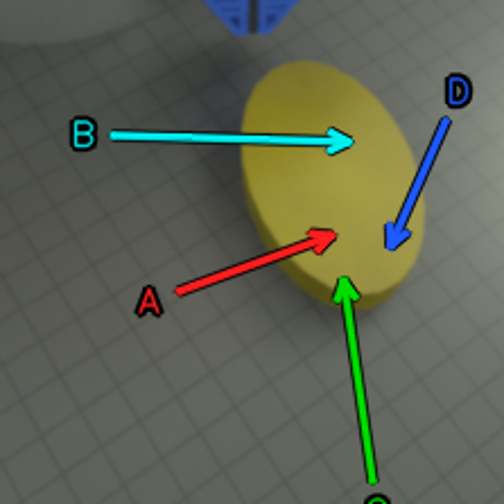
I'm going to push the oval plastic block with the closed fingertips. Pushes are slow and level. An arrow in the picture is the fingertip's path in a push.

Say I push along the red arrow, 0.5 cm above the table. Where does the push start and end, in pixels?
From [179, 291] to [331, 235]

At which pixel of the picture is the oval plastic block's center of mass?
[328, 180]

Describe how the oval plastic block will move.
It slides, and turns counterclockwise by about 30° (seen from above).
